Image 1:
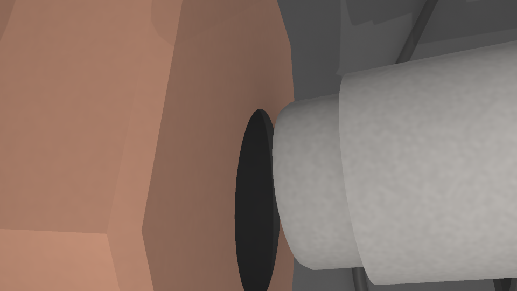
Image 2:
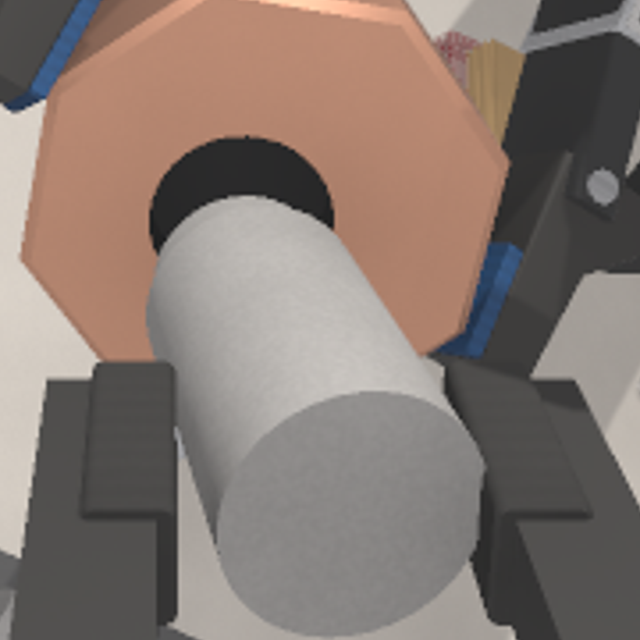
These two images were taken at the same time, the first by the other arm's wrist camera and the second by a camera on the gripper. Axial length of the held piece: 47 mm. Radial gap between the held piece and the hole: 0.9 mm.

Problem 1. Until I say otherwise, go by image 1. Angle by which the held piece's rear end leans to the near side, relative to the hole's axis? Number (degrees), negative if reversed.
7
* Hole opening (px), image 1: [261, 204]
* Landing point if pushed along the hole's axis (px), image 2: [235, 257]
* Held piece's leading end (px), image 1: [299, 185]
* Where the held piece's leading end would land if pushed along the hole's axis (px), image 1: [269, 184]
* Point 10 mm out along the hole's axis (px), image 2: [246, 260]
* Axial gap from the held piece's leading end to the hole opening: 4.0 mm

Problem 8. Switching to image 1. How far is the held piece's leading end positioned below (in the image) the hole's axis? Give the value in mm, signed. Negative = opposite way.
-2.5
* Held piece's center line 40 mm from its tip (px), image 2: [332, 470]

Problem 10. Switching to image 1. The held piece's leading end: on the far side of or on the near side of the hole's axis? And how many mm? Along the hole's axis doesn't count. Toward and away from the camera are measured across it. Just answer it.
Far side, 4.3 mm
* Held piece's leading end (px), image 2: [237, 272]
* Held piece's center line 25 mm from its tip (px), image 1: [509, 158]

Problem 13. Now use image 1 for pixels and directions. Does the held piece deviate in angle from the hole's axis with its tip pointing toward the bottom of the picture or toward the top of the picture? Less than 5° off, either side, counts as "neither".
Down

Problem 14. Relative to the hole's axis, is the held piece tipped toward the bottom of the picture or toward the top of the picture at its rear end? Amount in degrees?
Up, 8°
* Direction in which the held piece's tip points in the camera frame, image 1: [-0.93, 0.15, 0.34]
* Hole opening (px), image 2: [241, 222]
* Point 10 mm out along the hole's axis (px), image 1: [343, 206]
